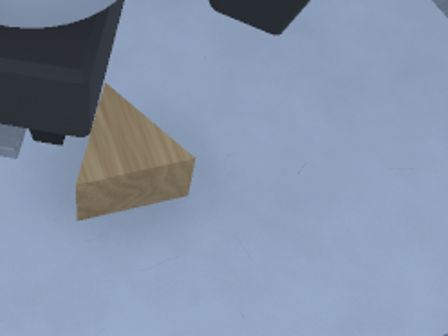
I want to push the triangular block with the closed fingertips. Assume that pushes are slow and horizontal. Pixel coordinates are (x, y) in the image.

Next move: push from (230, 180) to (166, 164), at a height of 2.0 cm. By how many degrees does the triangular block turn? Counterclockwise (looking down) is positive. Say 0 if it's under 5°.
0

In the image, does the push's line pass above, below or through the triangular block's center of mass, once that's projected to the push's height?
Through it

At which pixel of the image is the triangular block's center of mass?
(124, 159)

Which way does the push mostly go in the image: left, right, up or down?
left
